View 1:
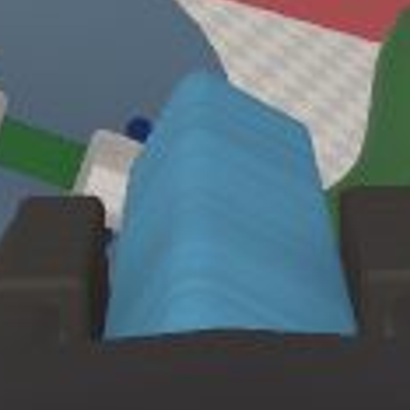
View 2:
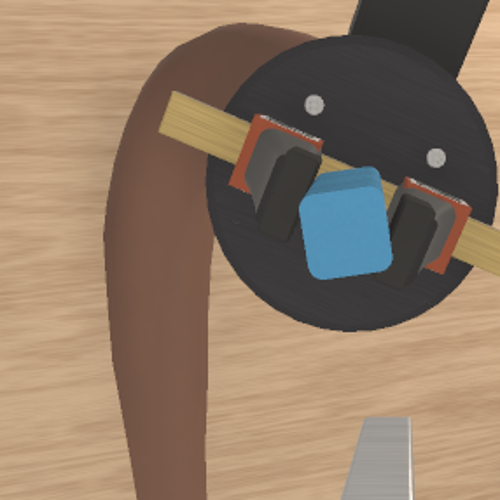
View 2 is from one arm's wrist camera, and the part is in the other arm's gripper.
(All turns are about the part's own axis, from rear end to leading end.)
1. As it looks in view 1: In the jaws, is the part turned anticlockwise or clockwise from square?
Clockwise
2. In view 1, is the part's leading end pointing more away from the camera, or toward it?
Away
